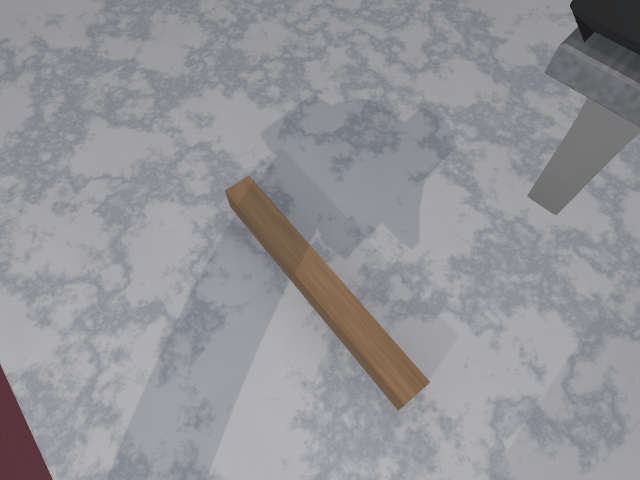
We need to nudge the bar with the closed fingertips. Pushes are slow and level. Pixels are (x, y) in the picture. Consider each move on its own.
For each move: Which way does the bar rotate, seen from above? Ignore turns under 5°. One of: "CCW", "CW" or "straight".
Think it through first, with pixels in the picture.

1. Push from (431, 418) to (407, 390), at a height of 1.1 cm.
Center of mass: (317, 283)
The line of the push goes through the center of mass.
That leaves almost no lever to turn it.
Answer: straight

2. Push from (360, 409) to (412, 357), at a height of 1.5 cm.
Center of mass: (317, 283)
Looking along the push, its line passes 8.5 cm right of the center of mass.
Pushing on the right turns it counterclockwise.
Answer: CCW

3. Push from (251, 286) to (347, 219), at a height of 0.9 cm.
Center of mass: (317, 283)
Looking along the push, its line passes 2.9 cm left of the center of mass.
Pushing on the left turns it clockwise.
Answer: CW

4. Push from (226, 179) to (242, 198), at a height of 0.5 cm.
Center of mass: (317, 283)
The line of the push goes through the center of mass.
That leaves almost no lever to turn it.
Answer: straight
